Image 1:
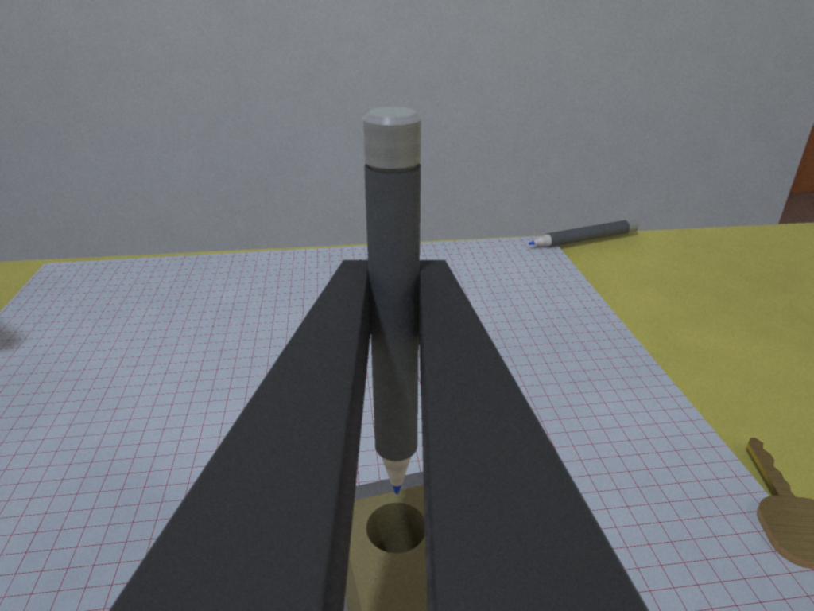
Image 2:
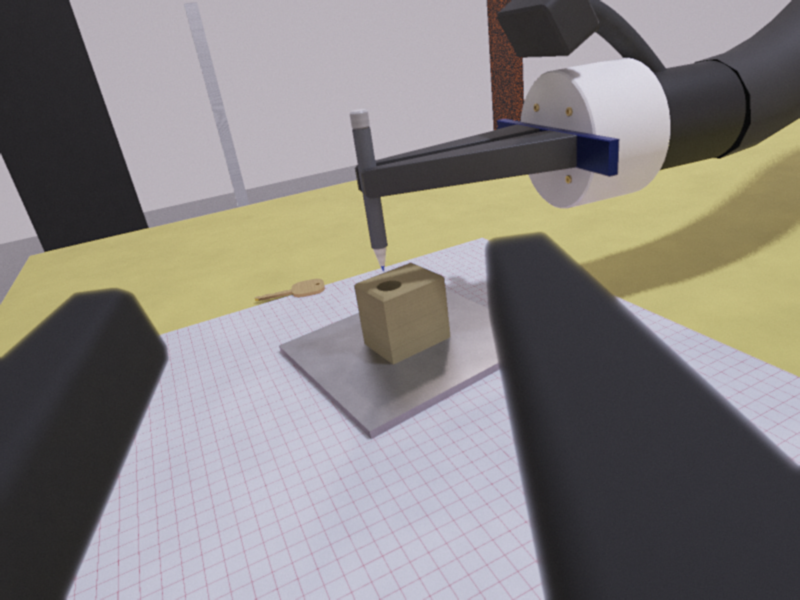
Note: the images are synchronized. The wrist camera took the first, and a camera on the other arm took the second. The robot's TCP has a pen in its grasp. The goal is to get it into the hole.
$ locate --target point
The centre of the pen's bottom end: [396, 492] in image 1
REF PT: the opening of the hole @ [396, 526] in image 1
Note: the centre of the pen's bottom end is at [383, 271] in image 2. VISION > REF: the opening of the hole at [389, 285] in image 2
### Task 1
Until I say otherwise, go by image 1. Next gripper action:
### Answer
Move the pen 2 mm toward the camera. Then push it straight in.
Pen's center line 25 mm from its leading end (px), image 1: [395, 414]
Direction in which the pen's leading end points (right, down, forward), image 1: [0.00, 0.86, 0.51]
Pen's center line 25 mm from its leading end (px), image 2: [377, 231]
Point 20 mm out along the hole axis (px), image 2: [384, 254]
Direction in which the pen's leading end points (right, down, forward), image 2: [0.13, 0.89, 0.43]
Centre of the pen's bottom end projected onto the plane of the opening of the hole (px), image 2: [385, 286]
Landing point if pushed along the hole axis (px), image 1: [397, 520]
